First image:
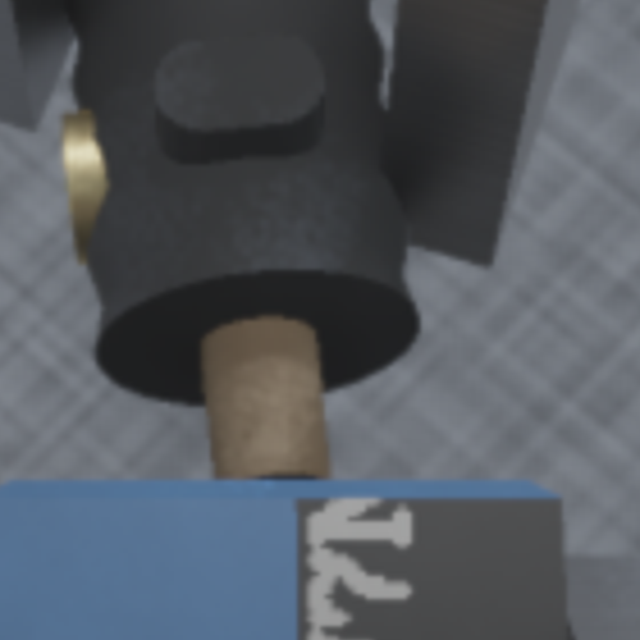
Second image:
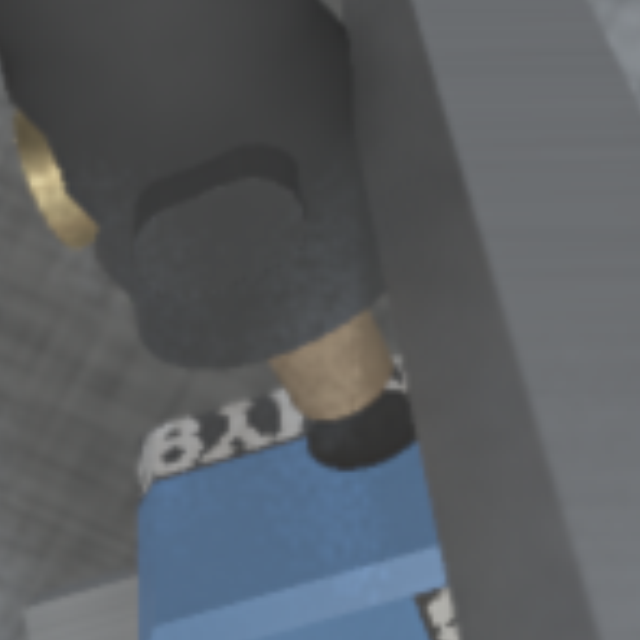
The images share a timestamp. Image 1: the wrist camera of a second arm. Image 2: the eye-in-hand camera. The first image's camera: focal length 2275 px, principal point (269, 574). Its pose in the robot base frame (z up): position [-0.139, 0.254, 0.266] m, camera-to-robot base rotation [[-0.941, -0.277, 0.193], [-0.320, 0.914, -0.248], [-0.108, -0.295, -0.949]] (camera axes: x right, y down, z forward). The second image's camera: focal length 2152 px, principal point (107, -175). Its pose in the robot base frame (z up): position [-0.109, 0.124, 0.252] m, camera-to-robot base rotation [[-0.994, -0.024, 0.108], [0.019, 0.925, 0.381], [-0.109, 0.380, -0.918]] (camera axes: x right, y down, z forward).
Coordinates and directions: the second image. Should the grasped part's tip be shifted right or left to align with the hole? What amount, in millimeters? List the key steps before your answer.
Tip at (343, 383), hole at (365, 428)
Gap along the axis ≈ 4.1 mm
Pushed straight in, it lands at (361, 431)
Its miss has a component of 5.0 px left
Scale that way ≈ 14.76 px/mm
Offset = 5.0 / 14.76 = 0.3 mm
So: 0.3 mm right
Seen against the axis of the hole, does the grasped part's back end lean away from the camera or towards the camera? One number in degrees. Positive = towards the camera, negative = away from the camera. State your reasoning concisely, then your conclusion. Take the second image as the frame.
If it were straight, the grasped part would be seen about 56° from end-on
It's seen about 57° from end-on
Its back end leans 57 - 56 = 1° away from the camera, so its tip points towards the camera
So: -1
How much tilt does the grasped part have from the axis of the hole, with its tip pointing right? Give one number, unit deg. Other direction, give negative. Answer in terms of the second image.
+6
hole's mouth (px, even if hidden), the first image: (279, 556)
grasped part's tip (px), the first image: (274, 493)
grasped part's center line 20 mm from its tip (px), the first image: (243, 208)
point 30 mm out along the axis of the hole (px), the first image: (278, 127)
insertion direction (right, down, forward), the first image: [0.00, 0.95, -0.31]
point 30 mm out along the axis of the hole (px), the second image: (223, 50)
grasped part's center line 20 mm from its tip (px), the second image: (219, 142)
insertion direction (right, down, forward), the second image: [0.34, 0.89, 0.31]
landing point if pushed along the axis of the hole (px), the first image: (274, 555)
